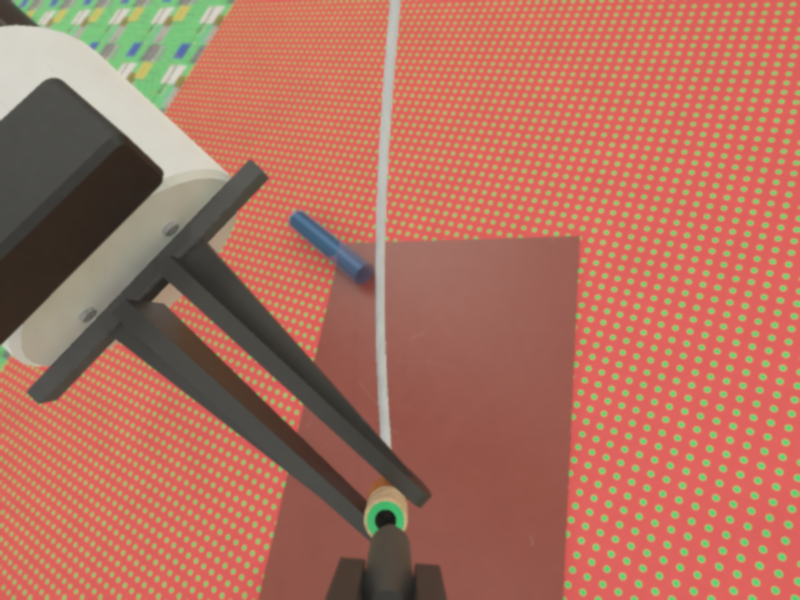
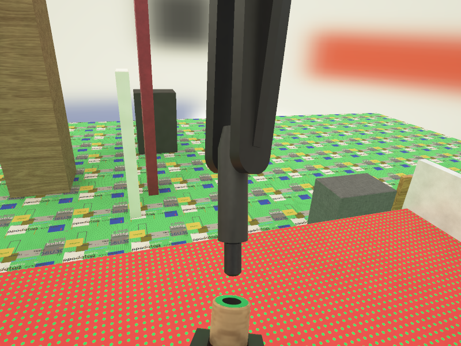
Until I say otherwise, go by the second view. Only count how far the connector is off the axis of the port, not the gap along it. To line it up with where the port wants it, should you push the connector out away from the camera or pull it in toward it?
Pull in
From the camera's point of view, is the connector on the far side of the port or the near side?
The far side
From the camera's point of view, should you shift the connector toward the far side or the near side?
The near side
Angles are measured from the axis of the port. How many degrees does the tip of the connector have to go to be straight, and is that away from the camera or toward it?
3°, toward the camera
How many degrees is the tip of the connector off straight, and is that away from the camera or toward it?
3°, away from the camera
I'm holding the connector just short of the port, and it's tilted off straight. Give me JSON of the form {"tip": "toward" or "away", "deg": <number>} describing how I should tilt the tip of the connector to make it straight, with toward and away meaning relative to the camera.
{"tip": "toward", "deg": 3}
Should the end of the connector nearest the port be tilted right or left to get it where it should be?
left
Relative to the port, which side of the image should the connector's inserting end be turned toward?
Left
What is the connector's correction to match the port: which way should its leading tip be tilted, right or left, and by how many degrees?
Left, 5 degrees
